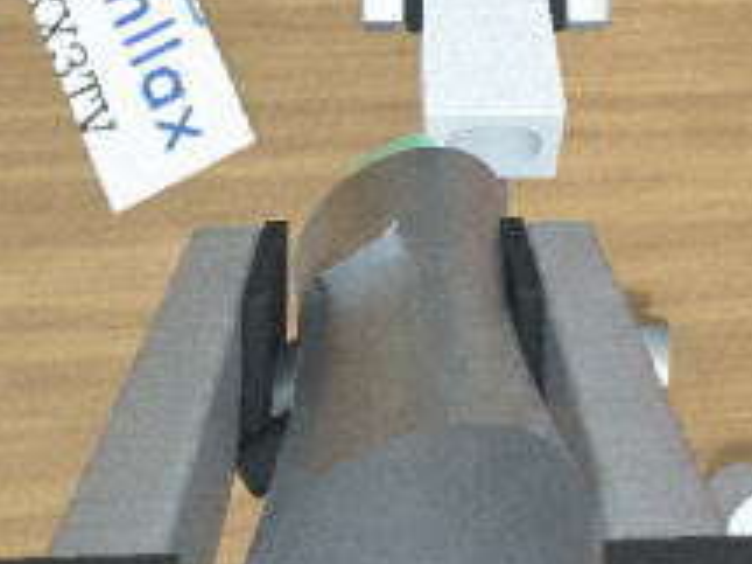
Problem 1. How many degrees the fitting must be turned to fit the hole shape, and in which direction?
31° clockwise
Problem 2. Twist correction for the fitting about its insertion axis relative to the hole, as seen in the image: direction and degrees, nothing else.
clockwise 31°
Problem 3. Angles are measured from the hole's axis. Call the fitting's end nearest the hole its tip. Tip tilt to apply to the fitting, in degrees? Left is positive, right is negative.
-3°
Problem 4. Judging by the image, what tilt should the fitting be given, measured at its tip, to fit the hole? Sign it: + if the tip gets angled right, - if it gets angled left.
3°
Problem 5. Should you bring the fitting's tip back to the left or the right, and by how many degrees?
The right, 3°
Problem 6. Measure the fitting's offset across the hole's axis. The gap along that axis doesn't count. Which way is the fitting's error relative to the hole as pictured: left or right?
Left
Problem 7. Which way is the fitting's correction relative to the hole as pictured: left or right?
Right
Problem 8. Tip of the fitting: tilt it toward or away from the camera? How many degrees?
Toward, 33°
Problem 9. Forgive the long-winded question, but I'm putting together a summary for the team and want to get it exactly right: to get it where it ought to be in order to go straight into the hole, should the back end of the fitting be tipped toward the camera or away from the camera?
Away
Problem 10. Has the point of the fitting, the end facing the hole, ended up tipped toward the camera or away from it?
Away from it
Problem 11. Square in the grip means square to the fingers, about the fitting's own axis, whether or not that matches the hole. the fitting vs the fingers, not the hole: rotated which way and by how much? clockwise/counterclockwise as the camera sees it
counterclockwise, 31°
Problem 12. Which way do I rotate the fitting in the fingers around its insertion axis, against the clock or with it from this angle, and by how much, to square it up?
With the clock, 31°
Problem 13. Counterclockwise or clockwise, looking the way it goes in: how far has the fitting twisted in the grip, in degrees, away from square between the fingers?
counterclockwise, 31 degrees
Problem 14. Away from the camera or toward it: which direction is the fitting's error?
Toward the camera.
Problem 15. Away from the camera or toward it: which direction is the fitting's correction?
Away from the camera.
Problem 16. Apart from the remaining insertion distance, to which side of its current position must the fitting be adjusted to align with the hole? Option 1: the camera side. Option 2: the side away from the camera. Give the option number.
2
